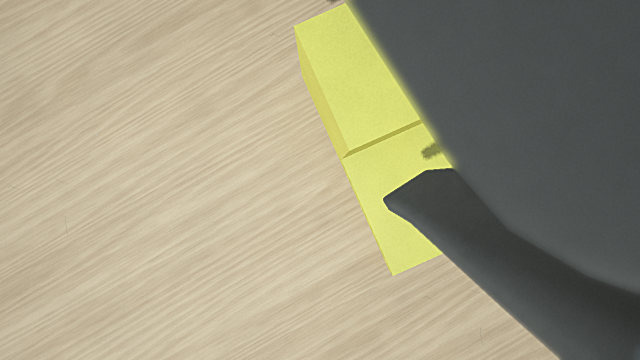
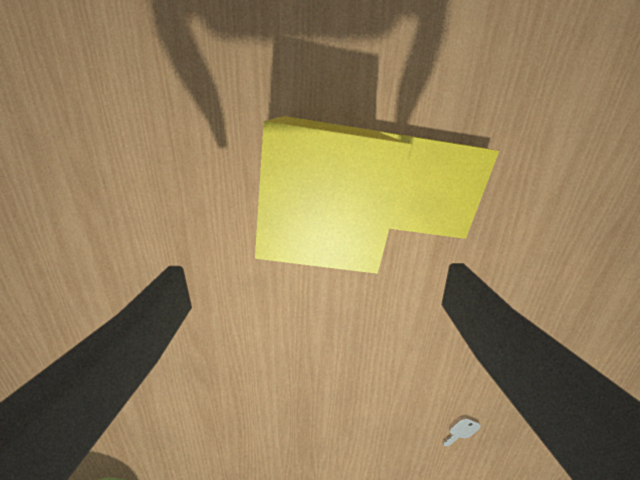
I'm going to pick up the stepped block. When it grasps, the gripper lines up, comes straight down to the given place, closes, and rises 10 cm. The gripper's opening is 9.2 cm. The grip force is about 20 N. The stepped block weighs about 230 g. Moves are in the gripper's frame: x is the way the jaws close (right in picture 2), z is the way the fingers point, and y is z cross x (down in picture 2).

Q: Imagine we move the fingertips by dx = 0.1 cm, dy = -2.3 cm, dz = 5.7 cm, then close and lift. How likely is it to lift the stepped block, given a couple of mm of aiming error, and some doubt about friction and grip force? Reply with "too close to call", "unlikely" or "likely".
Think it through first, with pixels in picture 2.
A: Open fingertips: (226, 186) and (409, 185)
Their height above the table: 3.5 cm
Way in: clear.
The fingers overlap it by 3.6 cm from their tips.
Width at the pads: 5.5 cm
Once gripped, the pads press on it about 10° from head-on.
Weight: about 230 g
Center of mass: (345, 184), 1.2 cm horizontally from the middle of where it's gripped
The pads can hold that.
Answer: likely
